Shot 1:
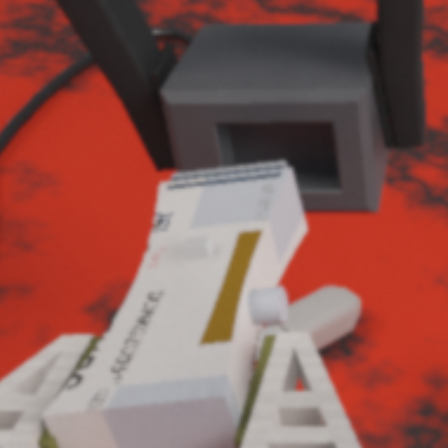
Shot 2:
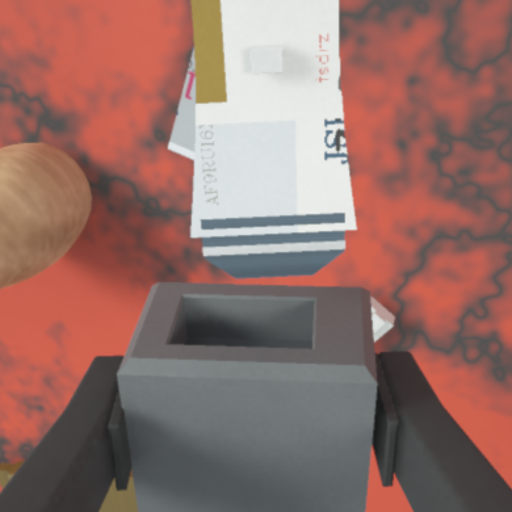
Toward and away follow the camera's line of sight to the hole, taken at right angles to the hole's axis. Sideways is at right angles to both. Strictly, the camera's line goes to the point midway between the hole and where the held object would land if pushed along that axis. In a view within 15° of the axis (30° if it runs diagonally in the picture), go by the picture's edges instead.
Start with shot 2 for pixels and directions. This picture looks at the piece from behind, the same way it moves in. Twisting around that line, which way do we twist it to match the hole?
Clockwise.

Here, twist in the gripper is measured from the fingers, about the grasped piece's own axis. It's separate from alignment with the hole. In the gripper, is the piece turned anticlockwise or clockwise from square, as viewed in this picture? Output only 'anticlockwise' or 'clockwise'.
anticlockwise

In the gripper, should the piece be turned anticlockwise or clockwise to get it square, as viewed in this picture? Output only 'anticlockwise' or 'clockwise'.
clockwise

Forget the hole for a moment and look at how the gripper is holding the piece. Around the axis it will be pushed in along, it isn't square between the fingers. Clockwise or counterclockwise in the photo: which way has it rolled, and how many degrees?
counterclockwise, 6 degrees

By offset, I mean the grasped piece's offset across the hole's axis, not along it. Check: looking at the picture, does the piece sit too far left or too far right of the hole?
Too far right

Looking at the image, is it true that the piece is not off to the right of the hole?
No
